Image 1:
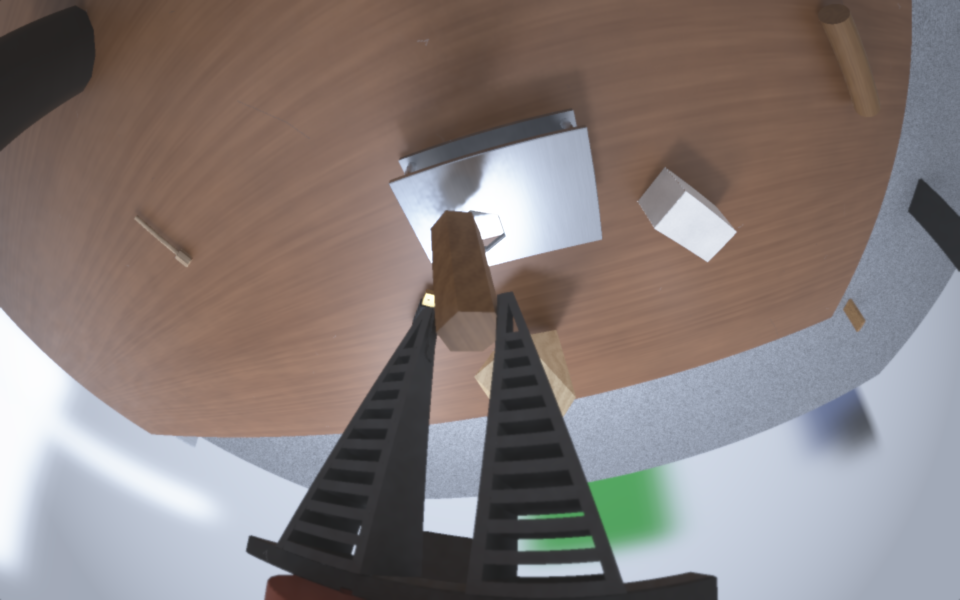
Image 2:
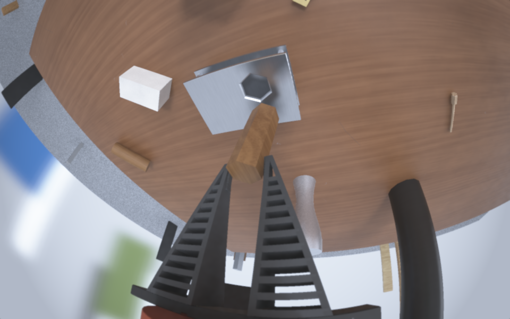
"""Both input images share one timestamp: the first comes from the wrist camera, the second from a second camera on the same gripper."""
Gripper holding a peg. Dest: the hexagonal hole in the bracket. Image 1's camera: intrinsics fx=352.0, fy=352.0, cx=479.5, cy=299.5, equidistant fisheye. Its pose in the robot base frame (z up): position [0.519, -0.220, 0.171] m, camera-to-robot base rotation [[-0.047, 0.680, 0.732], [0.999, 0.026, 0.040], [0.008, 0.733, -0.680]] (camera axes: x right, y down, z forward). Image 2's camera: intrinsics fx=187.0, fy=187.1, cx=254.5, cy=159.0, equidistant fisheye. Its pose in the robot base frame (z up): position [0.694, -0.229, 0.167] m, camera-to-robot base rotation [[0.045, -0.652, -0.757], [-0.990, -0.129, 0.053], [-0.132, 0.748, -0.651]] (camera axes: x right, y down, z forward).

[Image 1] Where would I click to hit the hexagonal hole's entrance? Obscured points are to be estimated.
(479, 231)
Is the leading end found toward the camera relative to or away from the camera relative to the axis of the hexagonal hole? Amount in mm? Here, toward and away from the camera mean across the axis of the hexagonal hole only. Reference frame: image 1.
Toward, 13.4 mm
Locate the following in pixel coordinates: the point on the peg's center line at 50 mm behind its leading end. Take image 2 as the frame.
(247, 163)
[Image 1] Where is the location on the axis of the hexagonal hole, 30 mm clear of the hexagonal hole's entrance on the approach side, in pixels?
(479, 273)
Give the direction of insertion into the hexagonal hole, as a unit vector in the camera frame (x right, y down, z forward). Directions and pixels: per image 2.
[0.13, -0.75, 0.65]
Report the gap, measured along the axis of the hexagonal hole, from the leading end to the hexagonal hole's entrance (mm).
17.4 mm
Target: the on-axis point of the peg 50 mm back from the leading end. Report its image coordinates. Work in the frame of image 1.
(468, 315)
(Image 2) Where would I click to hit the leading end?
(265, 114)
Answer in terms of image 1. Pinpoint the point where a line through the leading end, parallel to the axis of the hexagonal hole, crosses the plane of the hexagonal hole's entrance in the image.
(457, 208)
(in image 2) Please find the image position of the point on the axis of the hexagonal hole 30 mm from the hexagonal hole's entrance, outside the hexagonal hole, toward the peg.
(249, 107)
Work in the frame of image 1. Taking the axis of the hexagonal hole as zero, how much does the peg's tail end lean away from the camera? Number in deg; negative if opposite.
-2
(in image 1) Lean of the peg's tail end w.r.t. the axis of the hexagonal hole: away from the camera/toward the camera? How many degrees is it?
Toward, 2°
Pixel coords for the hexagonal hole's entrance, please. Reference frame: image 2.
(255, 87)
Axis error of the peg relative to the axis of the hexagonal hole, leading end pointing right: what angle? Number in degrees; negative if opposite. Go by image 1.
-7
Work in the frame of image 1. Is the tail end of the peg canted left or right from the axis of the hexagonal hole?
Right
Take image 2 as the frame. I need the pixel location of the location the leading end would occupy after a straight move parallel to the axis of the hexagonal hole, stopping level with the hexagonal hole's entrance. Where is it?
(267, 103)
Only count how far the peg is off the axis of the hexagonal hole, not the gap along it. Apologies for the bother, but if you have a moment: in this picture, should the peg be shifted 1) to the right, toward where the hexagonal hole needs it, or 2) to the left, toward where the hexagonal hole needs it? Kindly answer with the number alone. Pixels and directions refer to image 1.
1
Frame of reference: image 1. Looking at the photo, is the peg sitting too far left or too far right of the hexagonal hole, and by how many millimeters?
Too far left, 10.9 mm
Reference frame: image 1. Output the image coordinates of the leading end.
(455, 229)
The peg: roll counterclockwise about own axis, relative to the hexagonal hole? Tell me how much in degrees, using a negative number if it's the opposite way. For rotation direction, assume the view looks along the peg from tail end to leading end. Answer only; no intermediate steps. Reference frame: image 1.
+2
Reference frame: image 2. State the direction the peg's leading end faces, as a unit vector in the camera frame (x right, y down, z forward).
[0.26, -0.75, 0.61]
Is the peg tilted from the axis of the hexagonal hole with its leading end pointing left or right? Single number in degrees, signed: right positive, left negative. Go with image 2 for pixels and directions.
+7
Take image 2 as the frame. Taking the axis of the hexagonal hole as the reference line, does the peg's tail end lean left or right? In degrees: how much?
Left, 7°
